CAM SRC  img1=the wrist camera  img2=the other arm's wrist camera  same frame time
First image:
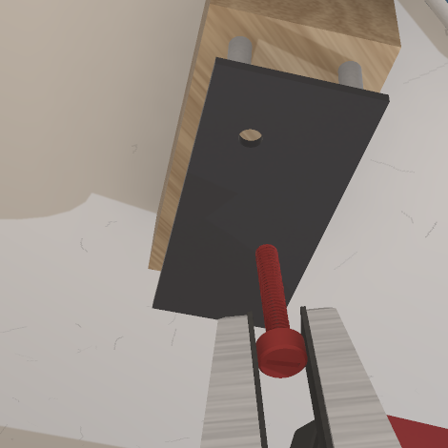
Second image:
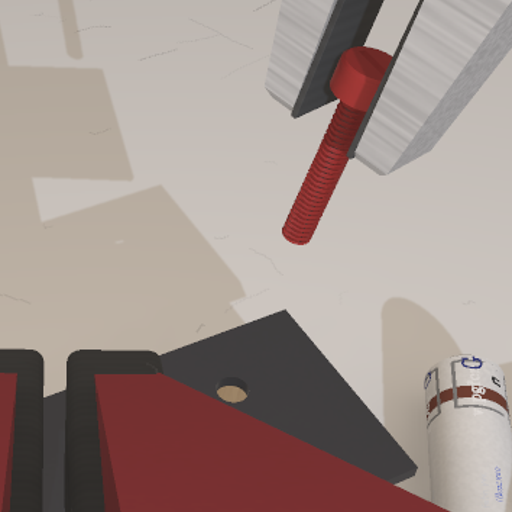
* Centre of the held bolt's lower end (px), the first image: (266, 251)
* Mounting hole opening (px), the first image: (250, 138)
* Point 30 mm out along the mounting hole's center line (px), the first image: (243, 248)
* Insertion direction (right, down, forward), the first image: [0.07, -0.75, 0.66]
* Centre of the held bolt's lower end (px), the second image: (295, 235)
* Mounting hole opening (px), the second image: (232, 389)
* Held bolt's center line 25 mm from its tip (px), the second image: (372, 68)
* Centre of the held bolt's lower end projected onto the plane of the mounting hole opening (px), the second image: (264, 396)
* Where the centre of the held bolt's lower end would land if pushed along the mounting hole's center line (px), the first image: (270, 129)
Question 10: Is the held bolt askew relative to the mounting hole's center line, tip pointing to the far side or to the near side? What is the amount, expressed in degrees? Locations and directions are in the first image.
Far side, 9°
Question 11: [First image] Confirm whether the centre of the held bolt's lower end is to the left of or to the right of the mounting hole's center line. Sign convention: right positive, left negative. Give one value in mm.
4.0
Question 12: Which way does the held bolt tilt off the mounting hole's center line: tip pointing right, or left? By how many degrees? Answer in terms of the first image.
Left, 7°
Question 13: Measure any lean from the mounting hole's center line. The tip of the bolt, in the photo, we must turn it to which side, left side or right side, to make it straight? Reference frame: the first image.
right
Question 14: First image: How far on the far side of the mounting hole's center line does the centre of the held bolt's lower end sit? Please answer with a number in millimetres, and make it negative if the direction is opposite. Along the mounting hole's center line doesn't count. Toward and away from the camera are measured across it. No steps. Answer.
-2.8
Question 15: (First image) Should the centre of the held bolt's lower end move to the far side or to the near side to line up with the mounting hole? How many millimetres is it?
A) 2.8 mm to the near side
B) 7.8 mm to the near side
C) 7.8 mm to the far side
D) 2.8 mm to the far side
D
